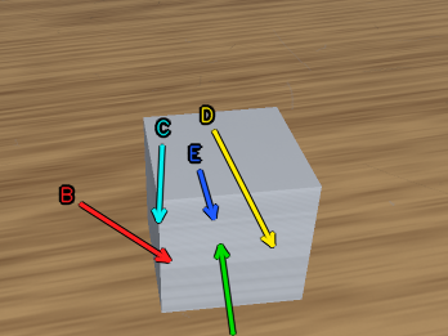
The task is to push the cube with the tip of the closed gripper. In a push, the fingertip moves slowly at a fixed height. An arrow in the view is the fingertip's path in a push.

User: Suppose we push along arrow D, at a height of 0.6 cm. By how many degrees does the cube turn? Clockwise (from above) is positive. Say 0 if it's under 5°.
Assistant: 47
